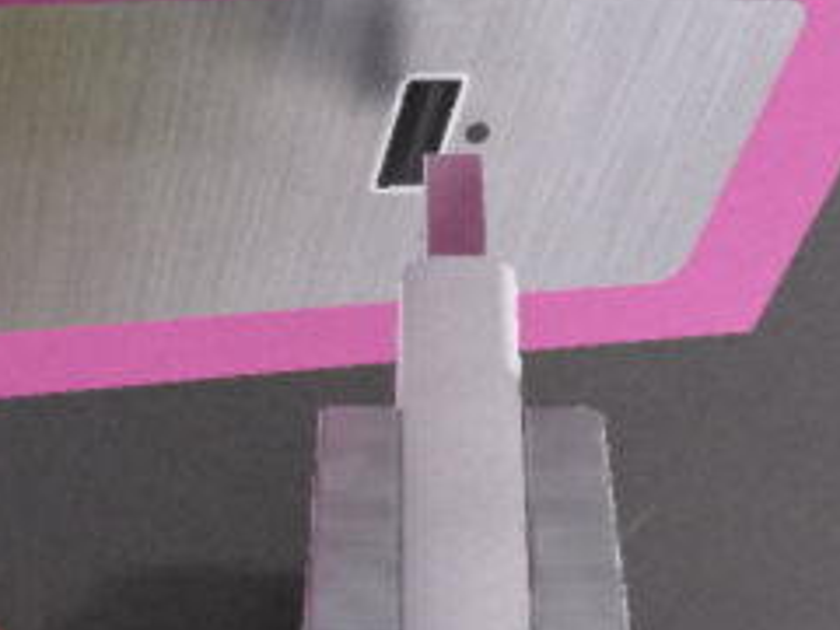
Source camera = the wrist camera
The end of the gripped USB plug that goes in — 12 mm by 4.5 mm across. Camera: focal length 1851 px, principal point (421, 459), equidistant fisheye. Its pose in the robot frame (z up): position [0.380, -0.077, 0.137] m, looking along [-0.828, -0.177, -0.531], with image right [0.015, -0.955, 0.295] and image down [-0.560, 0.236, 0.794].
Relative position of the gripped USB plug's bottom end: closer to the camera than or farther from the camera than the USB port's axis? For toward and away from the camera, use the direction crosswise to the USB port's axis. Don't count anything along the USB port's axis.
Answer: Closer
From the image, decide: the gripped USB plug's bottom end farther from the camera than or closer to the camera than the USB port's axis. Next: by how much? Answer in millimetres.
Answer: 1 mm closer
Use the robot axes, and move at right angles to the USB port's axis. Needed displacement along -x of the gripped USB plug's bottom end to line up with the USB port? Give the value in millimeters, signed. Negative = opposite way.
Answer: 1
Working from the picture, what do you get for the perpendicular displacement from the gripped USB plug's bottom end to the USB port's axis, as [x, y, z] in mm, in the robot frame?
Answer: [-1.2, -0.1, 0.0]
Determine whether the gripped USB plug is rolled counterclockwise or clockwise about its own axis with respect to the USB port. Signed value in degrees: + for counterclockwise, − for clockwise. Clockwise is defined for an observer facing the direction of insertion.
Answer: 12.6
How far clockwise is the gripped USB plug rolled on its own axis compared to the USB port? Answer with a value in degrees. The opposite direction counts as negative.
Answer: -12.6
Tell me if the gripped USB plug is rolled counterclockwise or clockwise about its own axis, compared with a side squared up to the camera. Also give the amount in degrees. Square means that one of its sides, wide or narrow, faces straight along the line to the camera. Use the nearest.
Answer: 3.6° clockwise
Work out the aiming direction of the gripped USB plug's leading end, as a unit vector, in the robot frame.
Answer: [0.04, -0.29, -0.96]
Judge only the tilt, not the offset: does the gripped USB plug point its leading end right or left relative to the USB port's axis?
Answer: Right
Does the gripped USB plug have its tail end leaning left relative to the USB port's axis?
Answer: Yes
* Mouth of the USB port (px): (418, 133)
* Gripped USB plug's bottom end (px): (450, 201)
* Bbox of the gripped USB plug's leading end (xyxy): [418, 150, 483, 249]
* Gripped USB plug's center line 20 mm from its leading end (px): (455, 414)
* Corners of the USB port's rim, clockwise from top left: (408, 78), (464, 77), (427, 185), (373, 188)
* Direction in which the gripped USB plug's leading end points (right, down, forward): [-0.01, -0.85, 0.53]
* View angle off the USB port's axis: 48.5°
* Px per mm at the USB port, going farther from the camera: 8.0
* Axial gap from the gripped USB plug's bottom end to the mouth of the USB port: 9 mm
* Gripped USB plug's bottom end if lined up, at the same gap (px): (451, 211)
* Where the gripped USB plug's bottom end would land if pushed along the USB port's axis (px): (416, 124)
